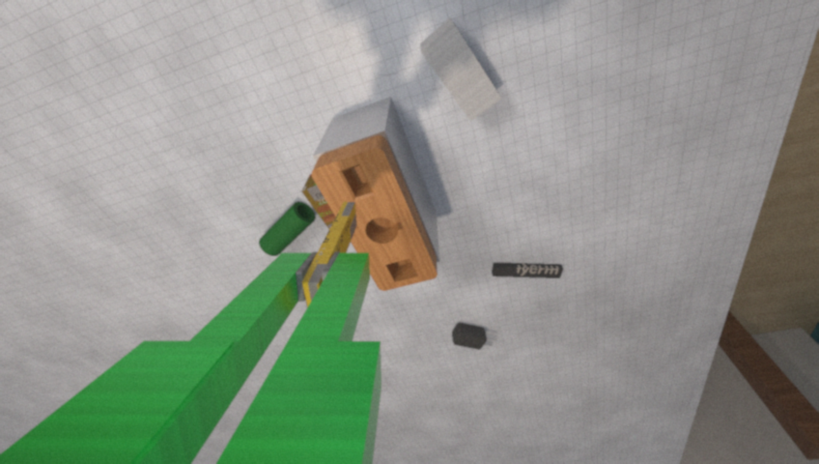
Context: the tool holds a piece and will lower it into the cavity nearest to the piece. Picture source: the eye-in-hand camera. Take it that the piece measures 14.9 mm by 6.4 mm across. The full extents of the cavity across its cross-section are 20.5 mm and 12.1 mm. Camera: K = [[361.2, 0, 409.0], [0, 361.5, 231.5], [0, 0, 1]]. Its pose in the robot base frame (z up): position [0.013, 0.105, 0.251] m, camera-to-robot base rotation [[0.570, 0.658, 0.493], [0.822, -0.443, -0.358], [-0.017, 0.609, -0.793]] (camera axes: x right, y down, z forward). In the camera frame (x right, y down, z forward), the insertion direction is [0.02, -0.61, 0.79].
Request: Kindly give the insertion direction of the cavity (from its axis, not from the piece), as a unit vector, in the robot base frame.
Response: [0.00, 0.00, -1.00]
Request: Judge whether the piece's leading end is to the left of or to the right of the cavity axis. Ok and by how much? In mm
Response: 0.8 mm right
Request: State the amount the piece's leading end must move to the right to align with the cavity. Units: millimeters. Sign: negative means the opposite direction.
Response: -0.8
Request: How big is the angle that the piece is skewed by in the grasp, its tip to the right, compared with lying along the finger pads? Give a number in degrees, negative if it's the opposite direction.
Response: 3.4
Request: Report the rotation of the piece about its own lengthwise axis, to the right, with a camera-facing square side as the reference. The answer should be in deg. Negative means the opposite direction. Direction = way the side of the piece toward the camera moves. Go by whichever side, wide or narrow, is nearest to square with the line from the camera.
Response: -25.7
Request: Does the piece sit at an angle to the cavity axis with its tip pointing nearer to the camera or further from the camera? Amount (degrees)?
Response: 6.1° further
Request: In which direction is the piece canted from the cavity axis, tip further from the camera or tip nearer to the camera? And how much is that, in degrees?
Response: 6.1° further
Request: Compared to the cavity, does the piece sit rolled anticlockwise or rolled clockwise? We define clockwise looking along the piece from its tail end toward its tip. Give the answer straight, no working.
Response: clockwise
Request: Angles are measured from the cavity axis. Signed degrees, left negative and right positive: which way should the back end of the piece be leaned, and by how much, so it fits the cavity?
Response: +4.8°
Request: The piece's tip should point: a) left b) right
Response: a
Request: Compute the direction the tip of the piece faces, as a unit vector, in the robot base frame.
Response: [0.13, -0.03, -0.99]
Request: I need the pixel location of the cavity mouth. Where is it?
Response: [357, 183]
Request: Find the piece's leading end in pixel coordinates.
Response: [350, 213]
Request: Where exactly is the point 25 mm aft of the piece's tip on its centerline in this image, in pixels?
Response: [340, 236]
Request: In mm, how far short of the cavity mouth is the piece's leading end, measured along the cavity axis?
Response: 34.0 mm
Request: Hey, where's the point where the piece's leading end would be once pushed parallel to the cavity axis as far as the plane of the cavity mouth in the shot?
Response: [358, 183]
